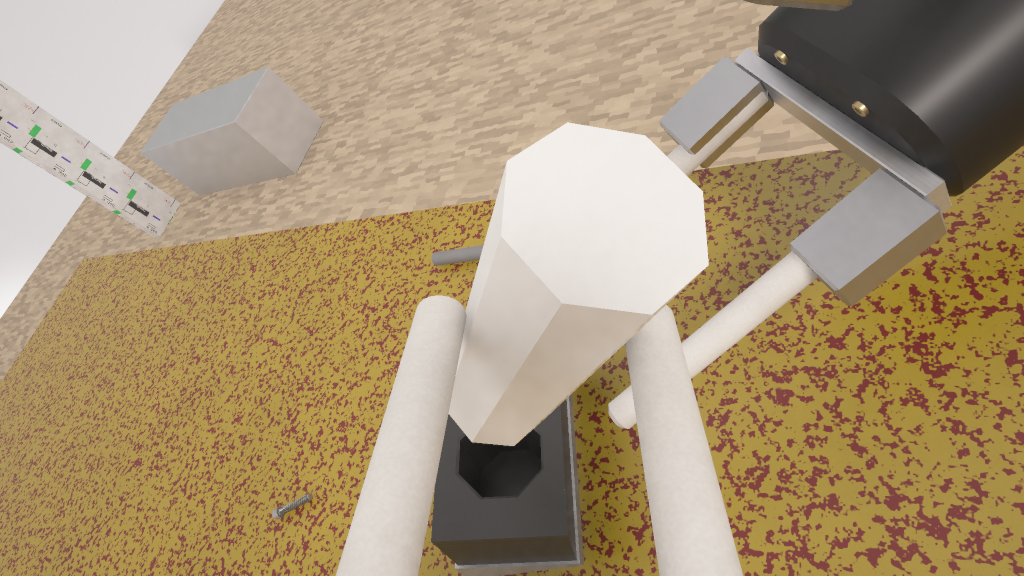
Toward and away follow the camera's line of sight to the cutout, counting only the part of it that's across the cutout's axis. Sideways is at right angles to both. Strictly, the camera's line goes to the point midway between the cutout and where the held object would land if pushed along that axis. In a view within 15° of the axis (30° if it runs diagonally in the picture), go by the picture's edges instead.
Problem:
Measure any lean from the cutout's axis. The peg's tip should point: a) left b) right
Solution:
b

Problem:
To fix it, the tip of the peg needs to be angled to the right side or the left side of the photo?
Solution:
It needs to be angled to the right side.

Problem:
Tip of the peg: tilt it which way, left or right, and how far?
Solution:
12° to the right

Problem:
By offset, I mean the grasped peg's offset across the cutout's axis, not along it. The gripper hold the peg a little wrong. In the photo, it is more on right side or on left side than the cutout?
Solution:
Right side

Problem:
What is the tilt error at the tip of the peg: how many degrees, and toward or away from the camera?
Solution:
19° away from the camera

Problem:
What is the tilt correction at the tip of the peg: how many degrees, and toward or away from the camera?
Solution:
19° toward the camera

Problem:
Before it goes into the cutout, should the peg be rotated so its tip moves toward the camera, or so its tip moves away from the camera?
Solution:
It should be rotated so its tip moves toward the camera.
